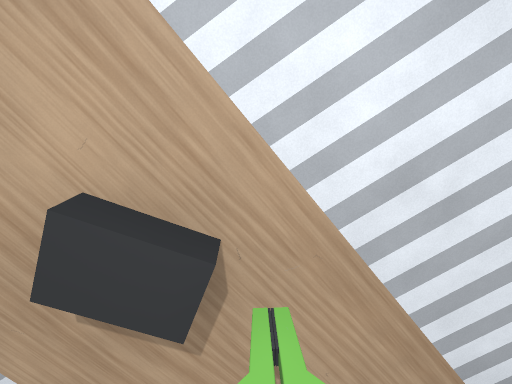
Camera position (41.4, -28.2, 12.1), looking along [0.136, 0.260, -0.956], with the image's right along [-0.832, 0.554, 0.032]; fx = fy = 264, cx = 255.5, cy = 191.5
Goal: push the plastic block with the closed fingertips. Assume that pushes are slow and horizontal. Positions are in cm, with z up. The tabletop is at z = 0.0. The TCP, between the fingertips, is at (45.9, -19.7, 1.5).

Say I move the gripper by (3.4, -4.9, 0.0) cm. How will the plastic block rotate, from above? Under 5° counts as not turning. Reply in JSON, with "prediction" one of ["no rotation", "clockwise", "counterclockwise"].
{"prediction": "no rotation"}
